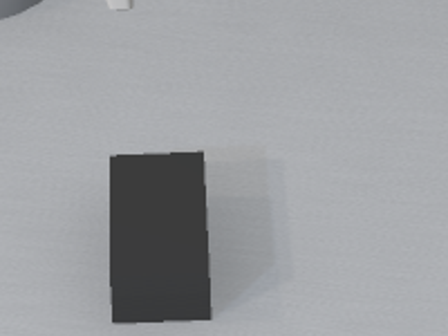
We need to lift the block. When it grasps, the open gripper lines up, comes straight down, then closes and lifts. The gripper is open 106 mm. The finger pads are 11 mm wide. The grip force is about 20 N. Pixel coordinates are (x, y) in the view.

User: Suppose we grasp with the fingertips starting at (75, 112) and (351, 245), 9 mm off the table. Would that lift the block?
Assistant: No.
